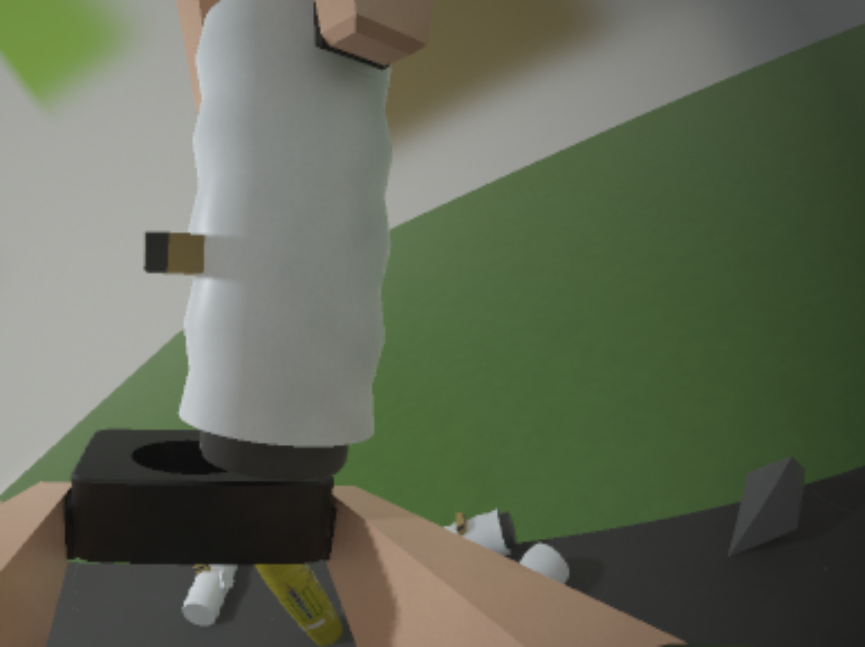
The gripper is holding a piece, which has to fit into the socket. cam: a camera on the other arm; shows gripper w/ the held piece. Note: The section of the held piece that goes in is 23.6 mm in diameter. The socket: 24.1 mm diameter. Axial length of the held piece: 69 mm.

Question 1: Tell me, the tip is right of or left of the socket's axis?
right

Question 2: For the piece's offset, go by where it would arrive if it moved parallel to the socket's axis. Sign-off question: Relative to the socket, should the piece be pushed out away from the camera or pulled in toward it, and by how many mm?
Out away from the camera, 22.0 mm

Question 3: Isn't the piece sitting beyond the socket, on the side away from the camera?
No

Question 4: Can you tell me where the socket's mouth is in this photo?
(191, 455)

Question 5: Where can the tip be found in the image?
(272, 457)

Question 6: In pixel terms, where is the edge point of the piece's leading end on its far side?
(268, 439)

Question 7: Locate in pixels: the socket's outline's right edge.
(250, 458)

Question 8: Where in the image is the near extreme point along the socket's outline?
(186, 474)

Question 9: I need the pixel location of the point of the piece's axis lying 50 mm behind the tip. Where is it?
(293, 138)

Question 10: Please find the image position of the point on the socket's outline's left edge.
(132, 452)

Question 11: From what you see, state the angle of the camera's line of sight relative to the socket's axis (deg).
74 degrees

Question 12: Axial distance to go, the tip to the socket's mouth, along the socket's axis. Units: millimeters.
6.8 mm

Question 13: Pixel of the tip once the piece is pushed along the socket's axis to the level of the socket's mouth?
(269, 497)

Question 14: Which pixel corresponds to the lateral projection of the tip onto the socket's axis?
(192, 423)
